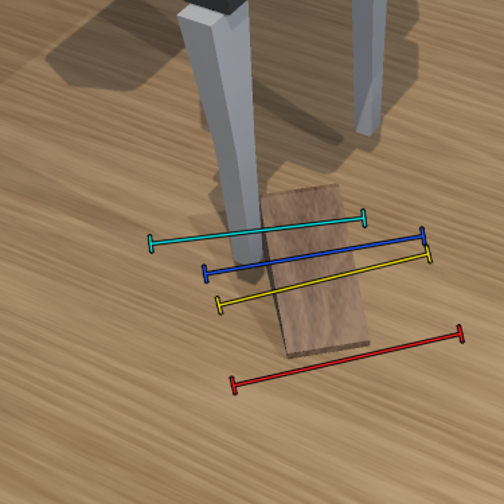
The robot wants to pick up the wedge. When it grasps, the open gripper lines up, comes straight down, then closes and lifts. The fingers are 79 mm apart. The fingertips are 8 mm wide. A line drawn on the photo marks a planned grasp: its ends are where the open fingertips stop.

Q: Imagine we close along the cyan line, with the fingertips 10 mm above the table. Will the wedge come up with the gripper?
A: No.
